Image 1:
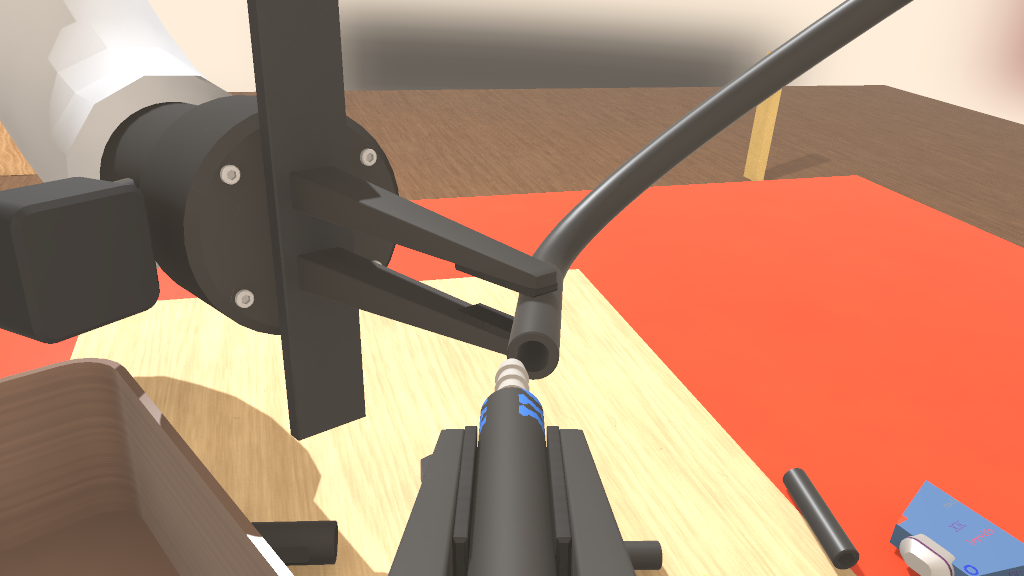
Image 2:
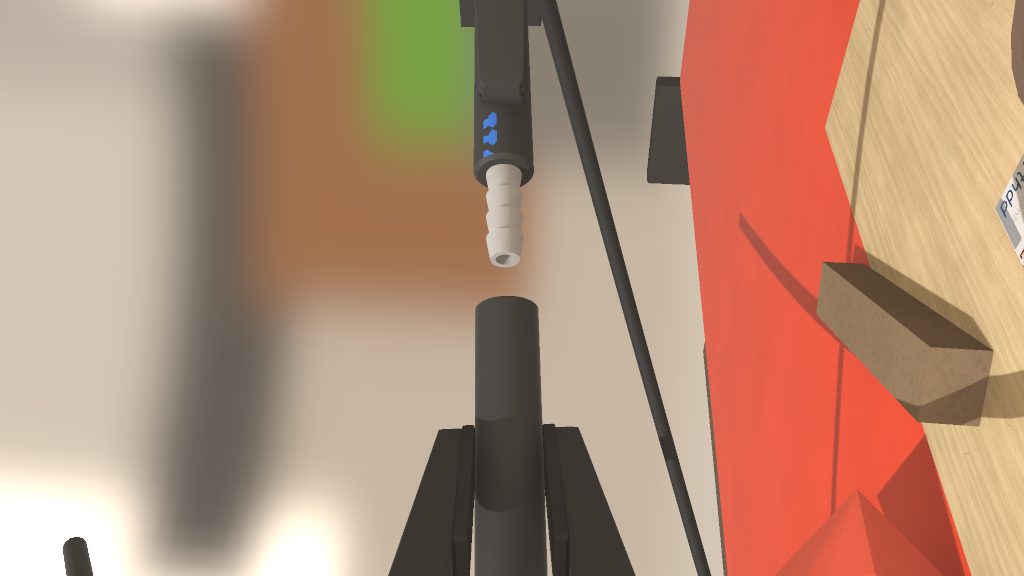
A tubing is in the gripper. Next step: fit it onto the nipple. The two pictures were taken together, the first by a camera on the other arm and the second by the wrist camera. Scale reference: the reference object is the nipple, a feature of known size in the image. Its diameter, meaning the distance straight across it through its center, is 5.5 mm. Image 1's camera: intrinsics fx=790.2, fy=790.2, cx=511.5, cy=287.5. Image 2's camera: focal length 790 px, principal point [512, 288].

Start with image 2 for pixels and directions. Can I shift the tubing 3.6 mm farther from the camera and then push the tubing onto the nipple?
No. That move goes the wrong way. Swing the tubing's back end 4° closer to the camera, pivoting on its leading end. Move the tubing 3.6 mm closer to the camera. Then slide it straight on.
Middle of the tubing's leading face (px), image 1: [532, 356]
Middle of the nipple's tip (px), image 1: [512, 370]
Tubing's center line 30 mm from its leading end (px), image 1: [540, 298]
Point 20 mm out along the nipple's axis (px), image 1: [512, 326]
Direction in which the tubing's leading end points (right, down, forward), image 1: [-0.08, 0.32, -0.94]
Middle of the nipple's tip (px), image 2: [505, 259]
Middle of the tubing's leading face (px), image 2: [506, 308]
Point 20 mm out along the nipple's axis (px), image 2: [507, 389]
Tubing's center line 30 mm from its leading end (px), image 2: [510, 523]
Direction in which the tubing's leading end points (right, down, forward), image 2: [-0.02, -0.90, 0.43]
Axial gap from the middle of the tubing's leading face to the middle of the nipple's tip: 5.9 mm
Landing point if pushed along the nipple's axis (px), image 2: [506, 272]
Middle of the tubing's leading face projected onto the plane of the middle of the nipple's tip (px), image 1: [533, 371]

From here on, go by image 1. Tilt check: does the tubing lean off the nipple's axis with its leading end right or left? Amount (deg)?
Left, 4°

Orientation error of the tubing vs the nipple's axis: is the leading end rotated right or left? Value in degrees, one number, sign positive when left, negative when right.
+4
